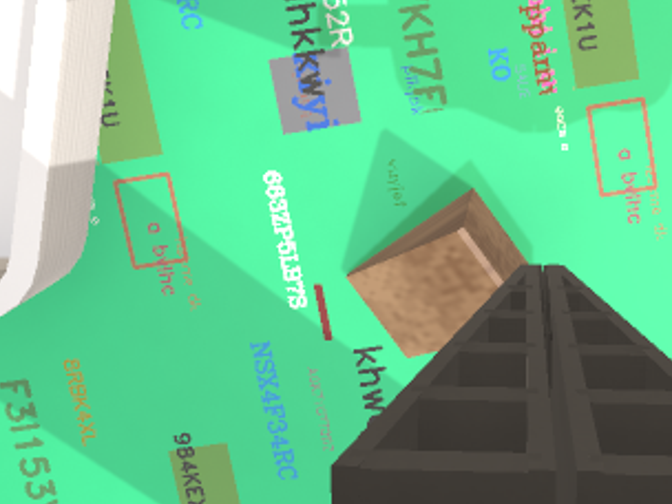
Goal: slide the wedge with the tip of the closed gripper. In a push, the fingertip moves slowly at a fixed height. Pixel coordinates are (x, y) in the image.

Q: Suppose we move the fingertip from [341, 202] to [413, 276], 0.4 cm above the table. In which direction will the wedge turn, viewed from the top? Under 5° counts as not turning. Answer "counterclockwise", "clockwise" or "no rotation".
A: counterclockwise
